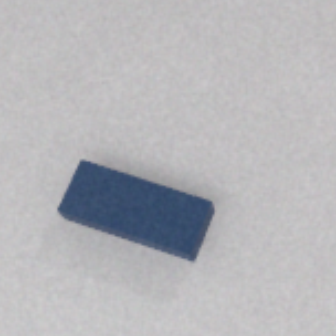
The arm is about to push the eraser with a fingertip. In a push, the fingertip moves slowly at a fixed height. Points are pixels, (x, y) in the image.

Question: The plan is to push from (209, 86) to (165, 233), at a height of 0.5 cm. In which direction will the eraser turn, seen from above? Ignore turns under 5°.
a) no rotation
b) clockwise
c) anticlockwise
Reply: b
